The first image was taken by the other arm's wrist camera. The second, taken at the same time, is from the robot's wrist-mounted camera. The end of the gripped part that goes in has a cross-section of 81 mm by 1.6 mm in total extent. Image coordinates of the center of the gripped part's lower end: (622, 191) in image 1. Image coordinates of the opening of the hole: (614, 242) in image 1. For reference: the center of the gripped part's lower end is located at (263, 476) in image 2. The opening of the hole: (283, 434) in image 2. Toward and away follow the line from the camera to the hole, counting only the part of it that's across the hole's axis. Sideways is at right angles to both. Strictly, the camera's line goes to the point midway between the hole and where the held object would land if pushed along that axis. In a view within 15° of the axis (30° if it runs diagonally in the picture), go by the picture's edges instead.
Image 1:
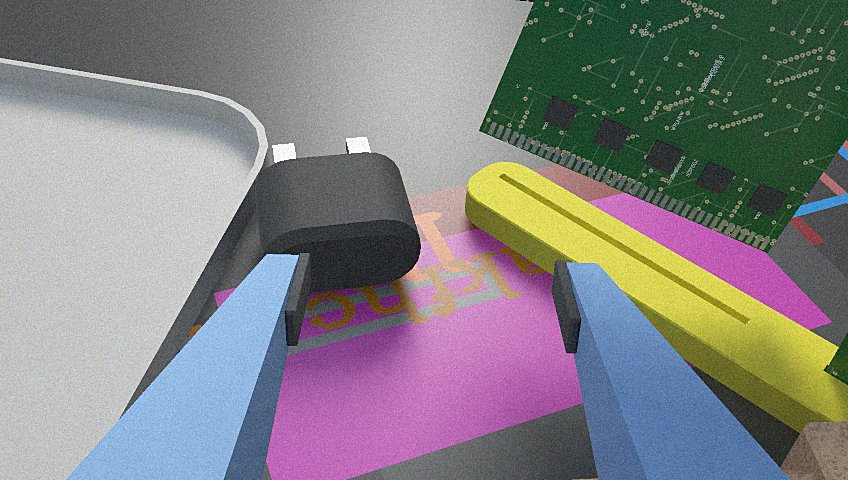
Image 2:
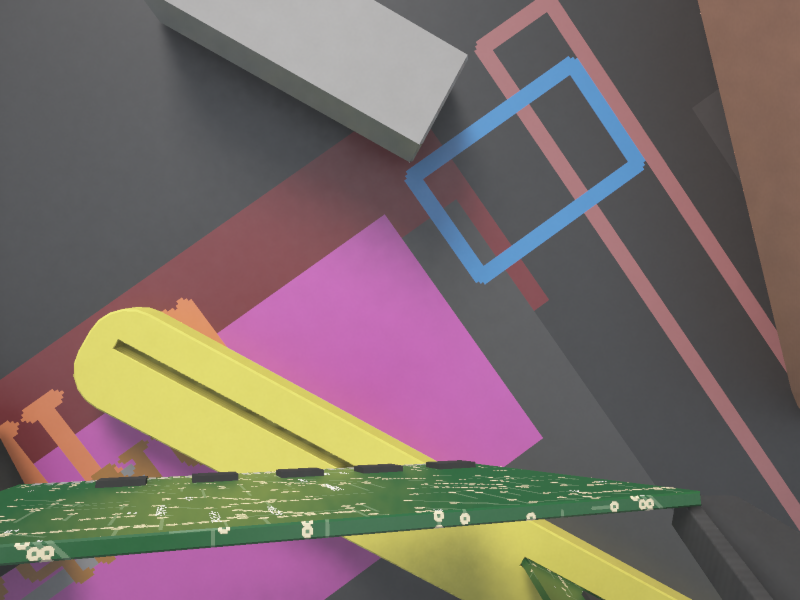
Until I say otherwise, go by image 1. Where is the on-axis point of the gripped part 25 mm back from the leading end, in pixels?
(669, 107)
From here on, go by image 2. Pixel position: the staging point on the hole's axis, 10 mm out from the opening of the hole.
(278, 446)
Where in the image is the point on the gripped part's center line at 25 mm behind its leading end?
(283, 487)
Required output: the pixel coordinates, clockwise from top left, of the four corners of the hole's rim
(123, 342), (441, 512), (436, 521), (118, 351)
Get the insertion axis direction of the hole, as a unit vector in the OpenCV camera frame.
[-0.08, -0.04, 1.00]
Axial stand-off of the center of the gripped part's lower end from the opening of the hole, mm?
20.6 mm
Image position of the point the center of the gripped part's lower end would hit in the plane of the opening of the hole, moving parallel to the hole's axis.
(275, 447)
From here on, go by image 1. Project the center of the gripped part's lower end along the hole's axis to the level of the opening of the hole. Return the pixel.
(607, 248)
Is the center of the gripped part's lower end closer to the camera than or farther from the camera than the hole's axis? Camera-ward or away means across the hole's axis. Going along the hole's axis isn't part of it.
Closer
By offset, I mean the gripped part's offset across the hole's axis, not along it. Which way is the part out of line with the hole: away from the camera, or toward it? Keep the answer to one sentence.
It is out of line toward the camera.
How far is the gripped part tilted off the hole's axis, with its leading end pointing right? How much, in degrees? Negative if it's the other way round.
-13
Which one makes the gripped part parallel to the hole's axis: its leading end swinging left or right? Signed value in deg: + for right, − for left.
13
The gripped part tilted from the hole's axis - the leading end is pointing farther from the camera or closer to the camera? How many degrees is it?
14° closer
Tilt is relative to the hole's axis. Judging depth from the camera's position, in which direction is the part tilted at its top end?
Away from the camera's position
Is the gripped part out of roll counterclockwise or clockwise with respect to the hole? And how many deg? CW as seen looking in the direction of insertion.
29° counterclockwise
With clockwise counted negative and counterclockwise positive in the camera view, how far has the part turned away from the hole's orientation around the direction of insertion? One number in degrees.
+29°
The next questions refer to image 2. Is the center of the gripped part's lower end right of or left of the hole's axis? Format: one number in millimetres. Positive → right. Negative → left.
-0.5
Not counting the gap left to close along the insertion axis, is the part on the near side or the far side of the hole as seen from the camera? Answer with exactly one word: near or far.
far
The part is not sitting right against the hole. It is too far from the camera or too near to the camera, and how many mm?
Too far from the camera, by 3.3 mm.
